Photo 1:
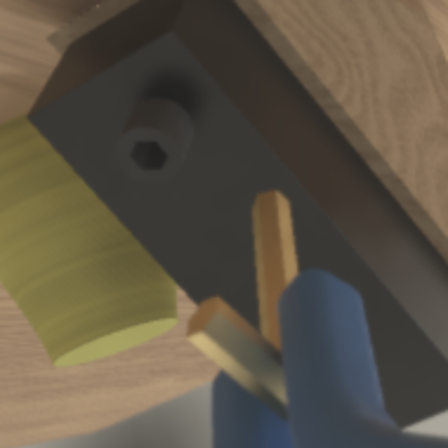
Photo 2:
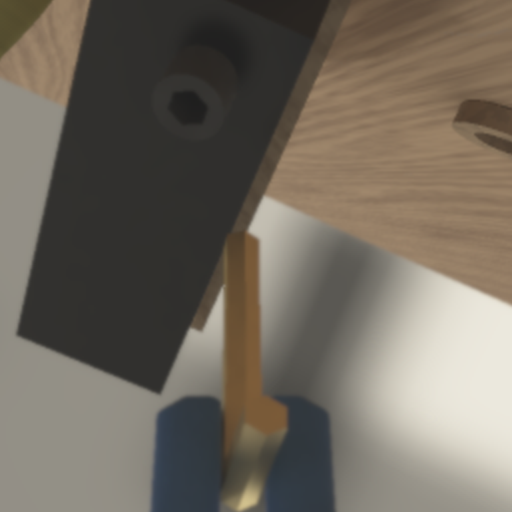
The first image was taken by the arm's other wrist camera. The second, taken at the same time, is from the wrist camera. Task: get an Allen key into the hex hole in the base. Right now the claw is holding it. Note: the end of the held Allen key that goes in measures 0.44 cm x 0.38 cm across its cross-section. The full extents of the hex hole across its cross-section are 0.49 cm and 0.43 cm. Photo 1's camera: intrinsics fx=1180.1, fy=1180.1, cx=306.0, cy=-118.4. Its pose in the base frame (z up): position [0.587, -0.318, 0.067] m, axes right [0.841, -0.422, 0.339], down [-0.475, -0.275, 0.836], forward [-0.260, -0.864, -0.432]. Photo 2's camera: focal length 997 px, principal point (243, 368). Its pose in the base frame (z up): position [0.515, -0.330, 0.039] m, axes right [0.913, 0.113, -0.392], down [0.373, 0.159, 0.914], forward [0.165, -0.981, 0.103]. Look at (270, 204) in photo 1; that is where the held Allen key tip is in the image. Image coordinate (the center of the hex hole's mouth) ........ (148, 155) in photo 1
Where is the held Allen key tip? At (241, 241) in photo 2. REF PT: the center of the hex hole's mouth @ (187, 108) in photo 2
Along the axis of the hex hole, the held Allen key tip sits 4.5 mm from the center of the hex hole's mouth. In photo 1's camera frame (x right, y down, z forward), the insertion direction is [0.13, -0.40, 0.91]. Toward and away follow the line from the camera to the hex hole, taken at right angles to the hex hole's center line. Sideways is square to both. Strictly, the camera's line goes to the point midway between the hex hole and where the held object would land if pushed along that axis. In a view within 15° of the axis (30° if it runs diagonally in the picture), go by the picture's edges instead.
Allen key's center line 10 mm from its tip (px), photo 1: (275, 252)
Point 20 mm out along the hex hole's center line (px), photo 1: (101, 270)
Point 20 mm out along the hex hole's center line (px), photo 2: (130, 219)
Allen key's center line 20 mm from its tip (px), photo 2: (241, 378)
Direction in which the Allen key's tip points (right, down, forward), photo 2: [0.00, -0.79, 0.61]
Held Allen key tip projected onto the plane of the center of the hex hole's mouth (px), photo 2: (251, 218)
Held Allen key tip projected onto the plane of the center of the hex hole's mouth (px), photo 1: (276, 180)
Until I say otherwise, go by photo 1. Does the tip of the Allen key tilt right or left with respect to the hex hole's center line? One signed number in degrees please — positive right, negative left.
-9
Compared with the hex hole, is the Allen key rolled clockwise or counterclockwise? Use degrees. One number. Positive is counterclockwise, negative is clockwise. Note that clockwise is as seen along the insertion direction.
7
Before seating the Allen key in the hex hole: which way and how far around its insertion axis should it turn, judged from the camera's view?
clockwise 7°
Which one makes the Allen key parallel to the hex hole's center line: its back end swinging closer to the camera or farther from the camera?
Farther
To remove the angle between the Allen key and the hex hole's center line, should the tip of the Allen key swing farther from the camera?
No
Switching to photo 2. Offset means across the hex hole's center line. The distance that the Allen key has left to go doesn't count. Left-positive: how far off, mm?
-11.8 mm
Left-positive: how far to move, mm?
11.8 mm
